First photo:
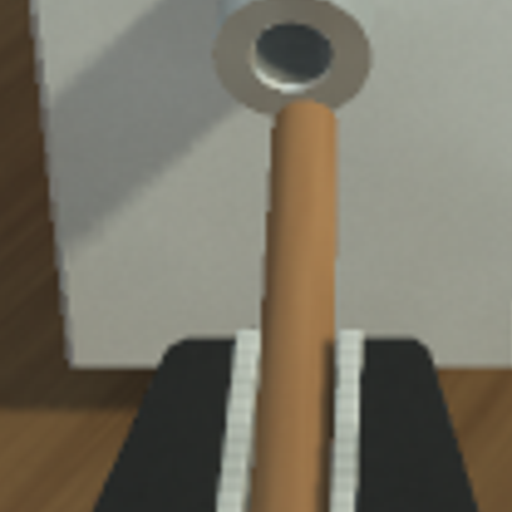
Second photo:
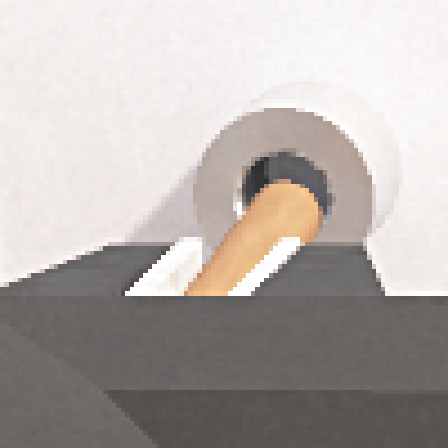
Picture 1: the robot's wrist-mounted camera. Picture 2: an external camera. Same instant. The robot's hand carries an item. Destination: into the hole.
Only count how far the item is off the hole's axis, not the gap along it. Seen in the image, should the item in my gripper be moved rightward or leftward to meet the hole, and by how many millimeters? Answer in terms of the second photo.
Leftward, 1.4 mm
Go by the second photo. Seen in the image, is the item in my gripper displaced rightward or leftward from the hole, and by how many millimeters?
Rightward, 1.4 mm
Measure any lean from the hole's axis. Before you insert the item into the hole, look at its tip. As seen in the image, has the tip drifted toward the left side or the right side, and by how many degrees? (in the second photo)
The left side, 1.9 degrees
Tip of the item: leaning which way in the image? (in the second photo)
Left
